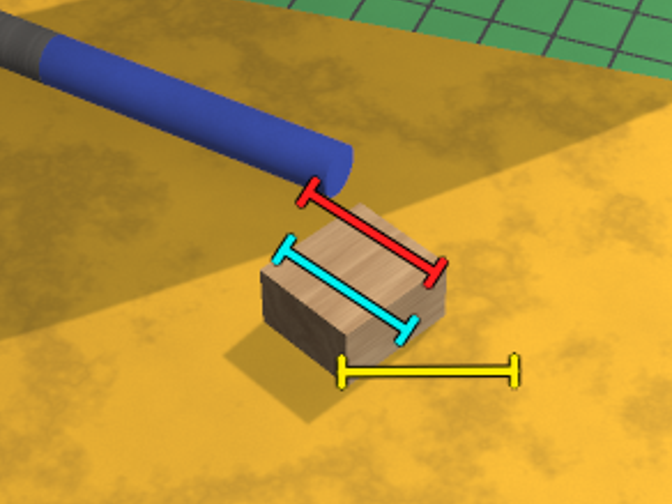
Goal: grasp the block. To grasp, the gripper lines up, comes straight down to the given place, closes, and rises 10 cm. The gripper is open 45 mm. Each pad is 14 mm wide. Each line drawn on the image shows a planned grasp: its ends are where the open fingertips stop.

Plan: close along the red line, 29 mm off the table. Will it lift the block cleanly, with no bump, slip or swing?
No.
